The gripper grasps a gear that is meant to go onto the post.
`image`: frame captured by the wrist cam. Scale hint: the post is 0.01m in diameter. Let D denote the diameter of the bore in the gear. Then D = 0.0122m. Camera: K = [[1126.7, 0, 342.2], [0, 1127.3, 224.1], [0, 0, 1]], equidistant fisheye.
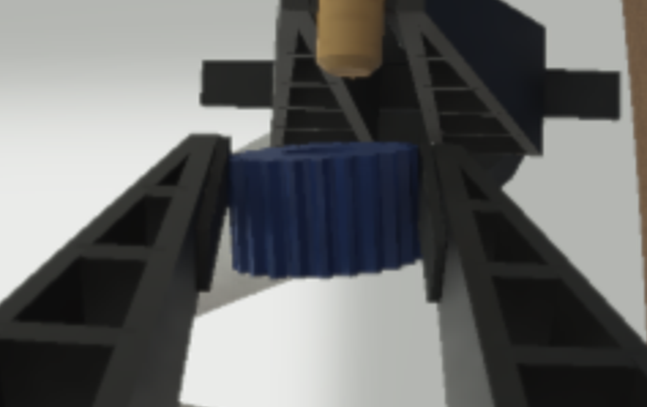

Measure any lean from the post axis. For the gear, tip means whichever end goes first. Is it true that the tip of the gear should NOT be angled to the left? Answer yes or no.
yes

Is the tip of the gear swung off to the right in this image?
No.

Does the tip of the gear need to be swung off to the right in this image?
Yes.

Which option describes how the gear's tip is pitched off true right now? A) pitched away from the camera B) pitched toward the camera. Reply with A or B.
B

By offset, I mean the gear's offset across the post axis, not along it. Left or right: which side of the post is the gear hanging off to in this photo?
left

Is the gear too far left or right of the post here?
left
